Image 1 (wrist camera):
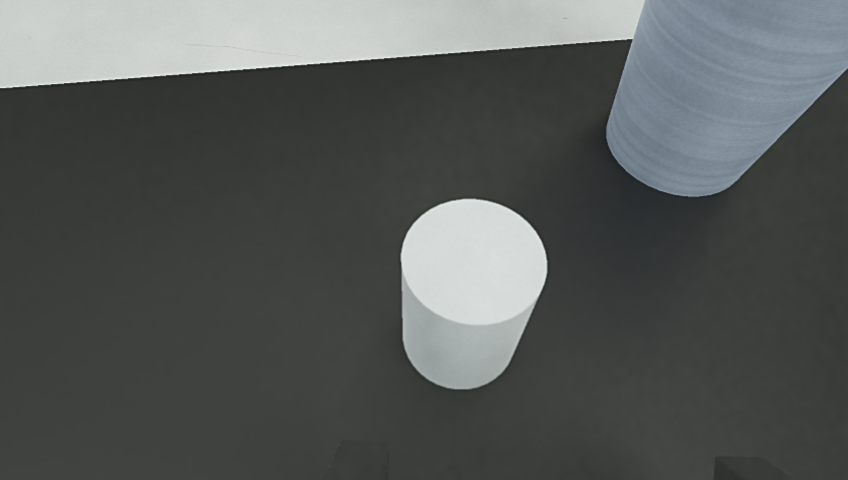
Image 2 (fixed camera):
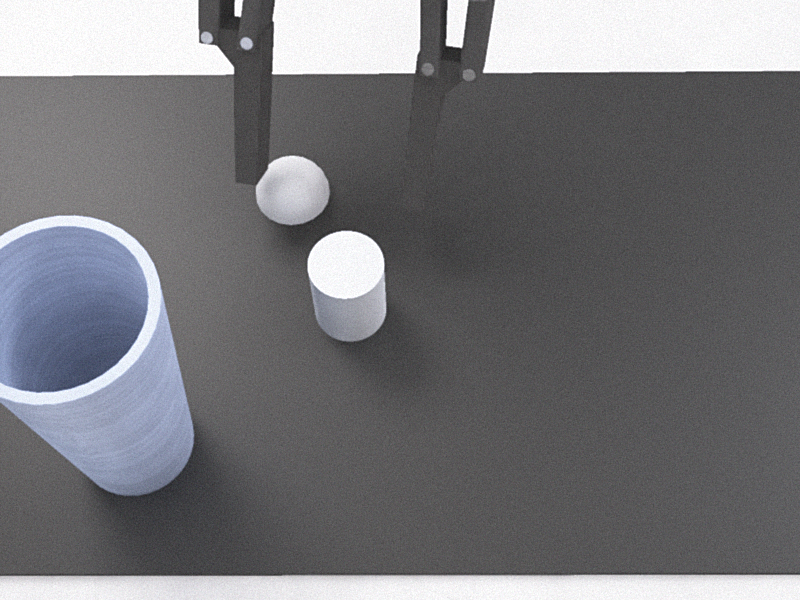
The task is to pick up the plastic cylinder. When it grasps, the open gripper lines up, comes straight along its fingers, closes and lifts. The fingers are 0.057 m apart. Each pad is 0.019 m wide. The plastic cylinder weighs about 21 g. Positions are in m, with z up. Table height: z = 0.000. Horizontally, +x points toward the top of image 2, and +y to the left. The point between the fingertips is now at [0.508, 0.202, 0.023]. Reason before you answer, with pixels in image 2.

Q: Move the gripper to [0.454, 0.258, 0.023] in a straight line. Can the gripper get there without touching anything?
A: Path of the gripper's tip: [333, 187] to [179, 310]
Height above the table: 0.023 m to 0.023 m
After 0.024 m, a finger hits the plastic cylinder at [356, 245].
Answer: No
